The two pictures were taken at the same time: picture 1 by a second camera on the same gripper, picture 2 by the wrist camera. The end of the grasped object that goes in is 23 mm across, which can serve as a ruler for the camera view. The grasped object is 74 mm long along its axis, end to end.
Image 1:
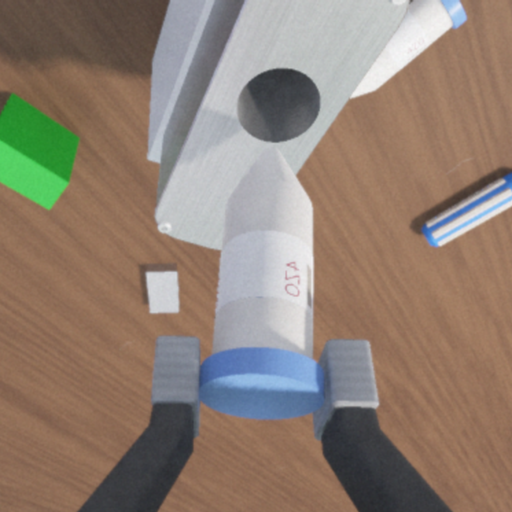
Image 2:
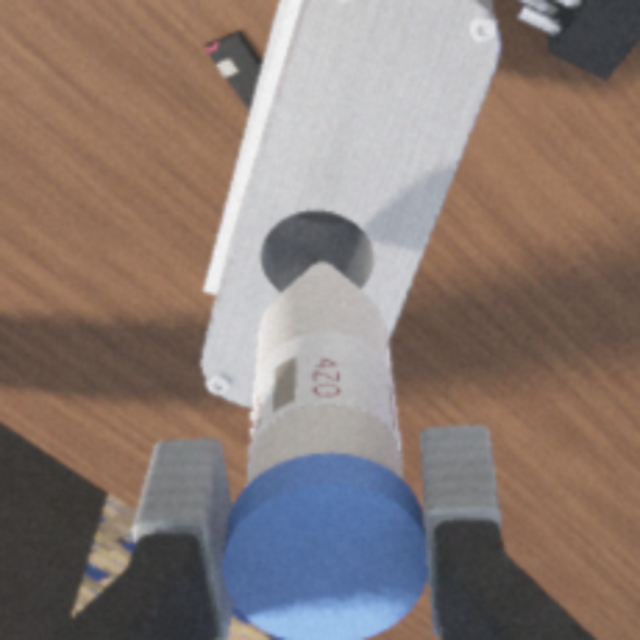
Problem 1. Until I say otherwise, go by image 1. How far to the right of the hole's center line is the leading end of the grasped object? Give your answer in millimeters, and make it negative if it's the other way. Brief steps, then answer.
Tip at (270, 155), hole at (278, 107)
Gap along the axis ≈ 14.0 mm
Pushed straight in, it lands at (268, 123)
Its miss has a component of 10.5 px to the left
Scale that way ≈ 3.42 px/mm
Offset = 10.5 / 3.42 = 3.1 mm
=> -3.1

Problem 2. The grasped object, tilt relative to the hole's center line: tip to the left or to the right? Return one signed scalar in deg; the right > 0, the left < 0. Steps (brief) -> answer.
Tip at (270, 155)
50 mm back along its center line: (264, 305)
If it were straight, that would be at (279, 298)
The difference has a component of 15.9 px to the left
At about 4.22 px/mm, that's 15.9 / 4.22 = 3.8 mm
Its rear end leans asin(3.8 / 50) = 4° that way, so its tip points to the right
=> 4

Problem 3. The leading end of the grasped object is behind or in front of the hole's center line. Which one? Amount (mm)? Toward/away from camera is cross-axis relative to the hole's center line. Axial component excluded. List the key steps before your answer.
Image 1: tip at (270, 155), hole at (278, 107)
Image 2: tip at (321, 275), hole at (317, 258)
Let g be the gap along the axis, d the offset away from image 1's camera, and s the offset to the right in image 1
s ≈ -3.1 mm
In image 1 it looks 12.2 mm out along the axis: 0.58 g + 0.81 d + 0.01 s = 12.2
In image 2 it looks 3.2 mm out along the axis: 0.57 g - 0.78 d + 0.27 s = 3.2
Solving: g = 14.0 mm, d = 5.1 mm
=> Behind, 5.1 mm

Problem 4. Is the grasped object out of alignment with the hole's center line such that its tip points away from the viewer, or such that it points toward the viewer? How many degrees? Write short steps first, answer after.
Tip at (270, 155)
50 mm back along its center line: (264, 305)
If it were straight, that would be at (279, 298)
The difference has a component of 6.6 px away from the viewer
At about 2.39 px/mm, that's 6.6 / 2.39 = 2.8 mm
Its rear end leans asin(2.8 / 50) = 3° that way, so its tip points toward the viewer
=> Toward, 3°
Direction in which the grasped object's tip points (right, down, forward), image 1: [0.08, -0.88, 0.47]
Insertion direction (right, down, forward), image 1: [0.01, -0.85, 0.53]
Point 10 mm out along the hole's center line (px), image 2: (314, 286)
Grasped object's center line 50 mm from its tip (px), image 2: (324, 445)
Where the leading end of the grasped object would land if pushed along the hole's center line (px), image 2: (325, 236)
